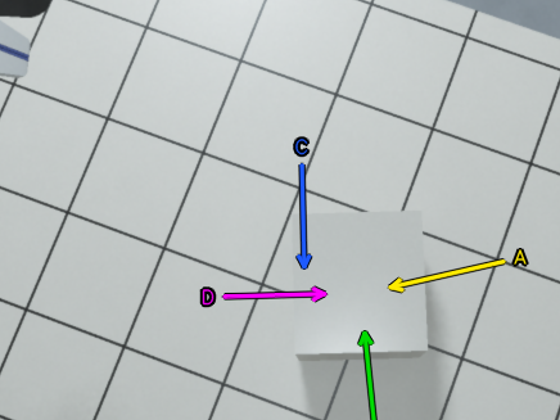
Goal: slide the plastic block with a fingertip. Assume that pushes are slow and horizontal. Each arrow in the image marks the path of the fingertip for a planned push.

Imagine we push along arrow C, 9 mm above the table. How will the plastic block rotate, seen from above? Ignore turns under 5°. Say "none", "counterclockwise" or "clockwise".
counterclockwise

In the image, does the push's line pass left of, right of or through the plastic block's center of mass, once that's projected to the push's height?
Left of it

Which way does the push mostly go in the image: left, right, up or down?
down

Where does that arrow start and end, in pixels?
From (301, 165) to (304, 266)
